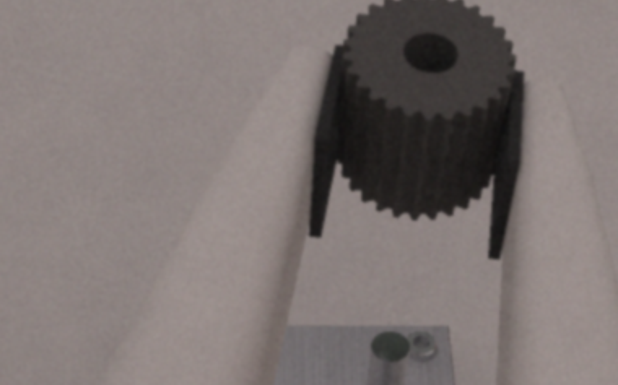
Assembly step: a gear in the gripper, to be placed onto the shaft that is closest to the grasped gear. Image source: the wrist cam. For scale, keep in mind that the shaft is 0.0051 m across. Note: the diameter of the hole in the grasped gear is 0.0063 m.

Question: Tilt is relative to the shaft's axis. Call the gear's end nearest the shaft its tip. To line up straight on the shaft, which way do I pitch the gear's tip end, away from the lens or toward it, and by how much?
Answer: Toward the lens, 9°

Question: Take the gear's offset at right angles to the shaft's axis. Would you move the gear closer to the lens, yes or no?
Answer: Yes

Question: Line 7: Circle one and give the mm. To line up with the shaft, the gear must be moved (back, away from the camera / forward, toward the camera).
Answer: Forward, toward the camera, 11.0 mm

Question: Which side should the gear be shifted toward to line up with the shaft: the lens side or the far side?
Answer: the lens side
